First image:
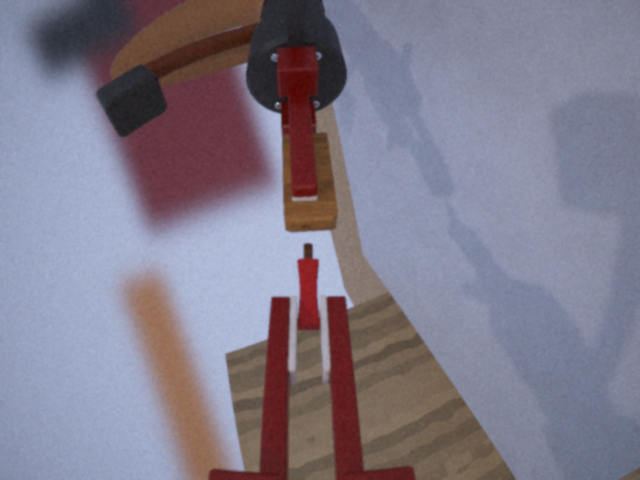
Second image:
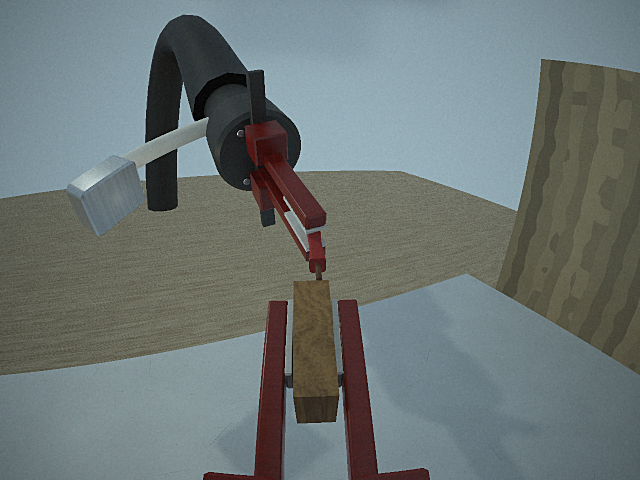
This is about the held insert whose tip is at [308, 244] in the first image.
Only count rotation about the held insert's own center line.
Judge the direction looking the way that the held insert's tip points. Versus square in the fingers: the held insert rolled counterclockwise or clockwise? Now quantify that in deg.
0°
